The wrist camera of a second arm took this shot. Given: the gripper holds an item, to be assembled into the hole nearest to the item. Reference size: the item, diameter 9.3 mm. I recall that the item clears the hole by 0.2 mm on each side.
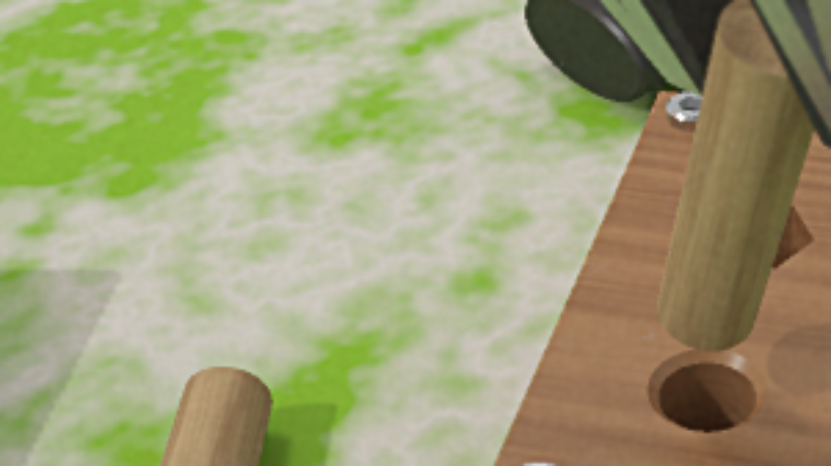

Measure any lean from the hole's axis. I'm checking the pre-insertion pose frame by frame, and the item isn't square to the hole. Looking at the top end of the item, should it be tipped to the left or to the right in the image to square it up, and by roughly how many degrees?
To the left, about 9°
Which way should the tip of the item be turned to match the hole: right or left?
Right
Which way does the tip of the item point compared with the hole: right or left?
Left
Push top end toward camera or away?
away
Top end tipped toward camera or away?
toward
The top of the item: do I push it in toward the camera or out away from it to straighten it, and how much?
Out away from the camera, 11 degrees
